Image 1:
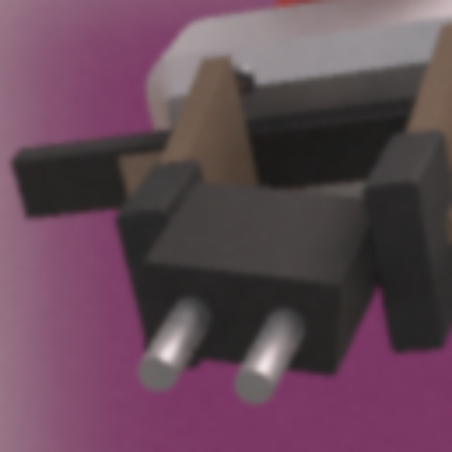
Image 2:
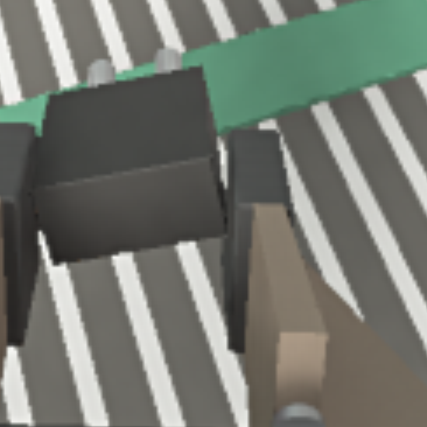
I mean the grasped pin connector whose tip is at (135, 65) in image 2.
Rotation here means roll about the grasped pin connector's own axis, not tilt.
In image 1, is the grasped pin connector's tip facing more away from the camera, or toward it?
Toward

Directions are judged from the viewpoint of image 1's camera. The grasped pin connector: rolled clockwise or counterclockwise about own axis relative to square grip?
Clockwise

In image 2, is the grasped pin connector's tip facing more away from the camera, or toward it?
Away

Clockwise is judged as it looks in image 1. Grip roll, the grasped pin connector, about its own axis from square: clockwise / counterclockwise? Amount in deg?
Clockwise, 13°

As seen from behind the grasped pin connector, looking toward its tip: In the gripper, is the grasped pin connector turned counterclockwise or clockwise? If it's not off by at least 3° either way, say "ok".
Counterclockwise
